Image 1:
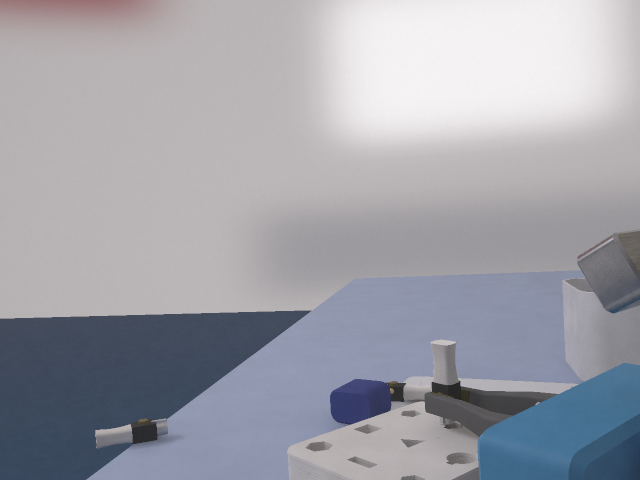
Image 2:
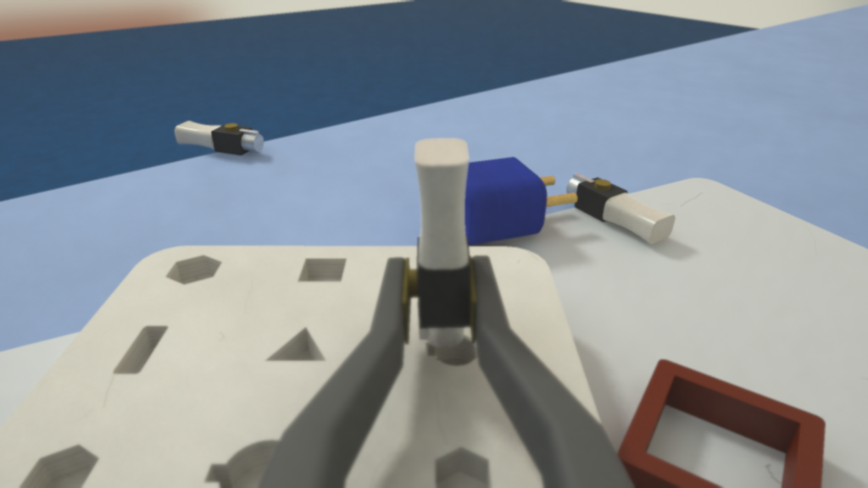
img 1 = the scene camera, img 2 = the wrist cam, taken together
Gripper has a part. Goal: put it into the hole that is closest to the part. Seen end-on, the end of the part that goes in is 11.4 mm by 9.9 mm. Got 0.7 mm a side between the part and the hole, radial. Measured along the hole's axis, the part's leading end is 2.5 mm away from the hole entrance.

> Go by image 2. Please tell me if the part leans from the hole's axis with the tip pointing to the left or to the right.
Right
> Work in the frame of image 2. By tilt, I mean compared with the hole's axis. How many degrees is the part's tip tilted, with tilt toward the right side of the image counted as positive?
1.8°
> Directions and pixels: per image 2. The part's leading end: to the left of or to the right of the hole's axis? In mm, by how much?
2.9 mm left
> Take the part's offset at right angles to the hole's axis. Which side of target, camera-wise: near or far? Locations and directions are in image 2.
Far.
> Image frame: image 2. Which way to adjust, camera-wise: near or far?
Near.
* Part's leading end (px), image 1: [448, 421]
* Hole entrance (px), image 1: [454, 425]
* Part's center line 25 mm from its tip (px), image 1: [445, 382]
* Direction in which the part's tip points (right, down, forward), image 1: [0.08, 0.99, 0.07]
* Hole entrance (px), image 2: [455, 349]
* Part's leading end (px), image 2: [444, 336]
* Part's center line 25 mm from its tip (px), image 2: [443, 253]
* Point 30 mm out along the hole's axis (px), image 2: [459, 248]
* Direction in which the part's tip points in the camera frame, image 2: [0.02, 0.86, 0.52]
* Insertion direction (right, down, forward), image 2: [-0.01, 0.86, 0.51]
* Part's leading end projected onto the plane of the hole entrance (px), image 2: [444, 343]
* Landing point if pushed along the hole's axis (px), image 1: [448, 425]
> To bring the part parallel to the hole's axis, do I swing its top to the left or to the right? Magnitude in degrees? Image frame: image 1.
0.8 degrees right
